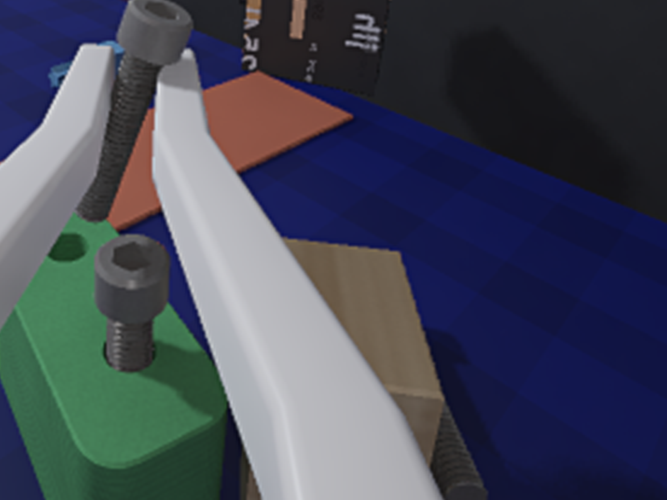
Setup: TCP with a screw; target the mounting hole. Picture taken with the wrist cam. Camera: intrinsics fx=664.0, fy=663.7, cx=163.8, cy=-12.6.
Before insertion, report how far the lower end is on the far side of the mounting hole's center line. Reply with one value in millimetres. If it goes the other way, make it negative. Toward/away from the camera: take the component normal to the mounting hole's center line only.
-1

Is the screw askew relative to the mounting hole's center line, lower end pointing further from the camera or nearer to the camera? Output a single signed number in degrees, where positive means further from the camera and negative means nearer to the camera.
+6

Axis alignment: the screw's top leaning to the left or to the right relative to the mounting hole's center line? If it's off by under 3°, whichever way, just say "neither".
right
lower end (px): [90, 209]
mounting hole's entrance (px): [66, 247]
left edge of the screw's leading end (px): [71, 206]
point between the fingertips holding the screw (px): [136, 70]
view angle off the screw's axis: 50°
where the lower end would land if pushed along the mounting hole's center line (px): [90, 247]
